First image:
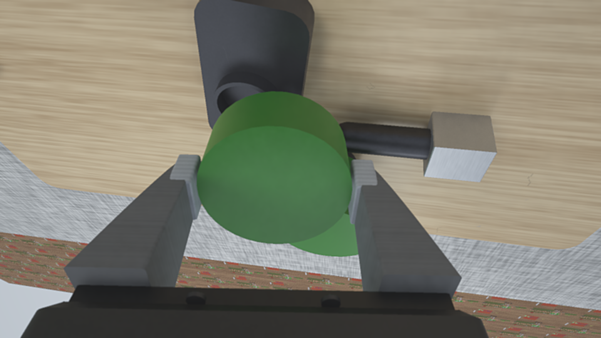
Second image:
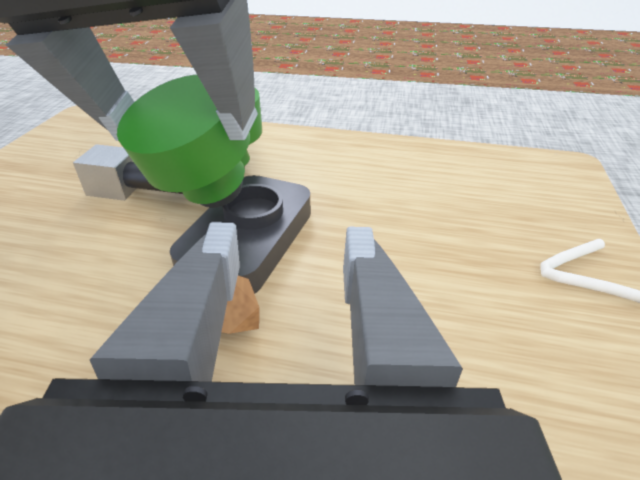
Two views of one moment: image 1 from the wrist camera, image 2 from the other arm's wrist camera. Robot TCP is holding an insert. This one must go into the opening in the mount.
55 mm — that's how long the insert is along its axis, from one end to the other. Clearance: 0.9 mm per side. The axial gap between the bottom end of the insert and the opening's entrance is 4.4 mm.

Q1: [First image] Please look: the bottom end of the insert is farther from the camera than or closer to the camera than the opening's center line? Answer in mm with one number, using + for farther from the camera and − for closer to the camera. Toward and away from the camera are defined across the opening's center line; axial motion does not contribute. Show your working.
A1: The first image: tip at [280, 117], opening at [246, 109]
The second image: tip at [219, 190], opening at [252, 199]
Let g be the gap along the axis, d the offset away from the first image's camera, and s the offset to the right in the first image
s ≈ 17.7 mm
In the first image it looks -2.0 mm out along the axis: 0.74 g + 0.67 d - 0.04 s = -2.0
In the second image it looks -17.7 mm across the axis (right is positive): 0.67 d - 0.74 s = -17.7
Solving: g = 4.5 mm, d = -6.9 mm
So: -6.9

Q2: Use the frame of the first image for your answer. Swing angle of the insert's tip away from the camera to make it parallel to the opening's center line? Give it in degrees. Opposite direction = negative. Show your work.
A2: If it were straight, the insert would be seen about 47° from end-on
It's seen about 30° from end-on
Its back end leans 47 - 30 = 17° closer to the camera, so its tip points farther from the camera
So: -17

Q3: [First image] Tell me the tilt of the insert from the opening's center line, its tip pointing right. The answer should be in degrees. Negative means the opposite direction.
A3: -4
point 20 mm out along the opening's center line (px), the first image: [235, 138]
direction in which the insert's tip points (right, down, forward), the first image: [0.00, -0.61, 0.79]
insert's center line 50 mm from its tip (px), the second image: [178, 119]
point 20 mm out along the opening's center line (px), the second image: [248, 169]
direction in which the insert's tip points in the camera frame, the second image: [0.22, 0.59, 0.77]
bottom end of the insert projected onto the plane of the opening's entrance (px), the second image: [220, 196]
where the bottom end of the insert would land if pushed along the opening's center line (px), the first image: [282, 111]

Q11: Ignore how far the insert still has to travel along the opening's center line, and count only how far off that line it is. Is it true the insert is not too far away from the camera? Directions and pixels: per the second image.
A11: No

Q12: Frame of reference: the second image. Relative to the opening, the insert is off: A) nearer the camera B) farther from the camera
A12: B
